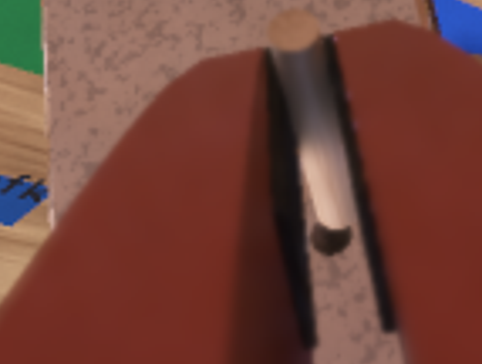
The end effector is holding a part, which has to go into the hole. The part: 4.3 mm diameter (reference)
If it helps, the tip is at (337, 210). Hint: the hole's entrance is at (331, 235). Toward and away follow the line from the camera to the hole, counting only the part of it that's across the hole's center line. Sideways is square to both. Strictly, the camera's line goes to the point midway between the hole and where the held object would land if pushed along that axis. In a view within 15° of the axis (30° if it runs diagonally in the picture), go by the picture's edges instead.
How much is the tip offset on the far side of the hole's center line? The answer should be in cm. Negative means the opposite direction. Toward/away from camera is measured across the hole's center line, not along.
-0.14
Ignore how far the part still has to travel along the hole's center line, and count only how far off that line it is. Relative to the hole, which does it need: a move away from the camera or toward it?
away
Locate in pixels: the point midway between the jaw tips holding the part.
(310, 92)
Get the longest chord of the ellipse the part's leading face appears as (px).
42 px
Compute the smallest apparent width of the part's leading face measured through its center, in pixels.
37 px
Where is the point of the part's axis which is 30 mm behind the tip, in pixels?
(295, 39)
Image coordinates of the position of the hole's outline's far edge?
(322, 218)
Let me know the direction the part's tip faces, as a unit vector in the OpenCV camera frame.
[0.17, 0.58, 0.80]
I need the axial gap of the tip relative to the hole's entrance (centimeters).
0.71 cm
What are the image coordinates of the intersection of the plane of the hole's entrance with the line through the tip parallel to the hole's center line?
(351, 237)
